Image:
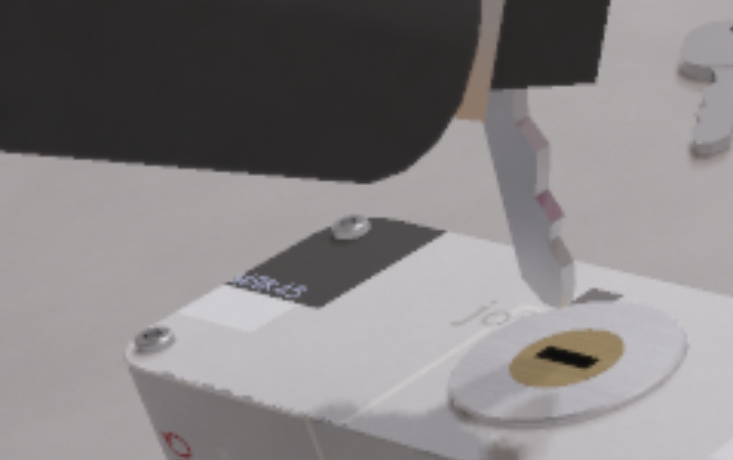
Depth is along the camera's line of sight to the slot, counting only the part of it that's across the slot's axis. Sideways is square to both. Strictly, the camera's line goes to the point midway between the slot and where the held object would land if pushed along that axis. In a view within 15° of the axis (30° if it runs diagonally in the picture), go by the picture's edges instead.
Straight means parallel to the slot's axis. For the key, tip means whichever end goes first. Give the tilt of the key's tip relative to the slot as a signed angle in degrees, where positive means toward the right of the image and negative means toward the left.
-3°
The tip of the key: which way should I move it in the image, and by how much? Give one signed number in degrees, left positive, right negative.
-3°
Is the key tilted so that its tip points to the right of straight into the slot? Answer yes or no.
no
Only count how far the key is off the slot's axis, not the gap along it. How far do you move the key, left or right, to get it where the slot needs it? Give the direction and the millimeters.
0.9 mm left
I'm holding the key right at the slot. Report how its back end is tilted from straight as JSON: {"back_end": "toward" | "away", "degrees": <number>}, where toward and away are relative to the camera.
{"back_end": "toward", "degrees": 3}
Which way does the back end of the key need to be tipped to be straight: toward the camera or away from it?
The back end needs to be tipped away from the camera.
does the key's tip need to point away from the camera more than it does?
no
